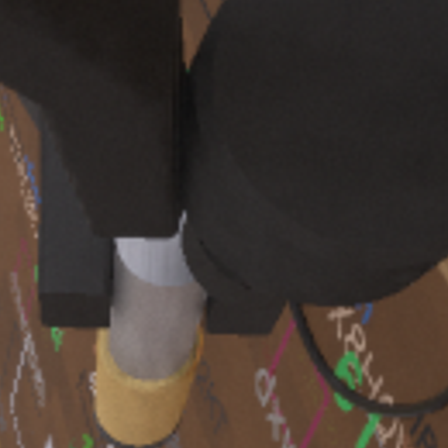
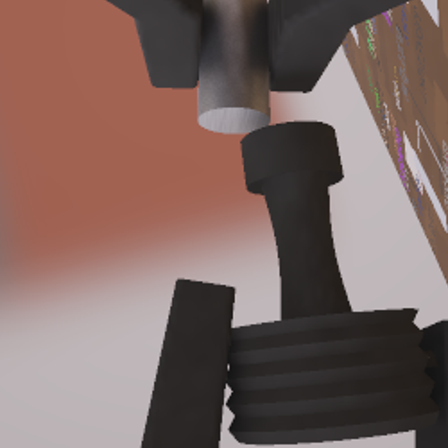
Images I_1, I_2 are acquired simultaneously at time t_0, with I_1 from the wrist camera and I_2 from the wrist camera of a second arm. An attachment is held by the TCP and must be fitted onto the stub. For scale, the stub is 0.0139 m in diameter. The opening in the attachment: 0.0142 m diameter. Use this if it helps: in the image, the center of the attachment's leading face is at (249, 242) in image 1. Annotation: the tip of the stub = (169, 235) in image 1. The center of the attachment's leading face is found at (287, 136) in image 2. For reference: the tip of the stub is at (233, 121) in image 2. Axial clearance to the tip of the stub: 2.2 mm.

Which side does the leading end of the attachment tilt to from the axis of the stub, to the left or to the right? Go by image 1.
Left

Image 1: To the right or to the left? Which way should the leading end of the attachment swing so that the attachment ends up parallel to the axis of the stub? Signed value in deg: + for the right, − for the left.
7.4

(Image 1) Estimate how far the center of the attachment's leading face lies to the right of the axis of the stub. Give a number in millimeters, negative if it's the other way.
10.4

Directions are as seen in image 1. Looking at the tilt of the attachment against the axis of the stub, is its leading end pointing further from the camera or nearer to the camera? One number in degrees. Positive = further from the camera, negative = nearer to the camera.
0.7

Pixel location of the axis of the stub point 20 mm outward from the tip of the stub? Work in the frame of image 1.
(179, 177)

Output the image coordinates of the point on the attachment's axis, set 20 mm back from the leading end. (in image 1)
(290, 192)

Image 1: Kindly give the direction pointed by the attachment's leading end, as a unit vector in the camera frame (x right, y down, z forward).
[-0.25, 0.38, 0.89]

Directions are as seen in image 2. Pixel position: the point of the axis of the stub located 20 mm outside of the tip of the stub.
(233, 227)

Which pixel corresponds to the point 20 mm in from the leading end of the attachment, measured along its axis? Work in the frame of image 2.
(304, 243)

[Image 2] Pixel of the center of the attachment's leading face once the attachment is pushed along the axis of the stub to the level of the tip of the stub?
(287, 125)

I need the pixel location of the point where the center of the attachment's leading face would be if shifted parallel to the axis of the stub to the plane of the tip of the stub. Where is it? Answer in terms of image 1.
(247, 248)

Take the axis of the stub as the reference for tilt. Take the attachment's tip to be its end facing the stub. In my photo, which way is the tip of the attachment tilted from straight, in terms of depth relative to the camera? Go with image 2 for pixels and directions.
Toward the camera

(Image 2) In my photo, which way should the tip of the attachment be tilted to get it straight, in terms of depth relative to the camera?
Away from the camera
